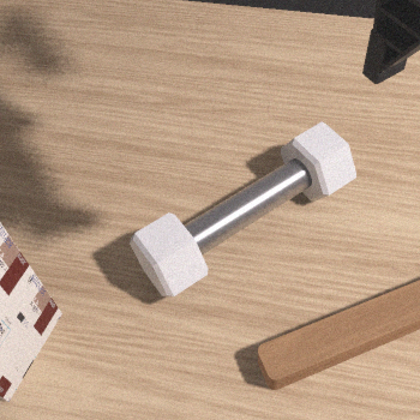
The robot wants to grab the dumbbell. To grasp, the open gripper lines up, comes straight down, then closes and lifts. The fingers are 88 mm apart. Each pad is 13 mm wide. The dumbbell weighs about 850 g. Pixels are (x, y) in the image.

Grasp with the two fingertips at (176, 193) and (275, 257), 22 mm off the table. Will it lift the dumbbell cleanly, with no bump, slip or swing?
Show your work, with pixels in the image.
Way in: clear.
The fingers overlap it by 13 mm from their tips.
Width at the pads: 28 mm
Once gripped, the pads press on it about 15° from head-on.
Weight: about 850 g
Center of mass: (246, 206), 22 mm horizontally from the middle of where it's gripped
That's more twist than the pads can resist.
Answer: No
